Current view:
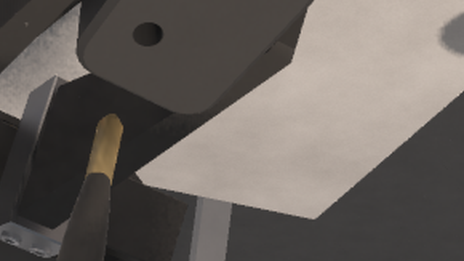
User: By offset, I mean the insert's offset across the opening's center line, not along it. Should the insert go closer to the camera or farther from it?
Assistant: Closer
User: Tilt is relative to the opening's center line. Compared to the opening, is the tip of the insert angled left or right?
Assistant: Right.
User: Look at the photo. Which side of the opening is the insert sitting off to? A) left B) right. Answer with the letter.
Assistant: A
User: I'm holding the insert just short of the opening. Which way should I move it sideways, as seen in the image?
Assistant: Right.
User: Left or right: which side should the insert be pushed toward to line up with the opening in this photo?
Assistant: right
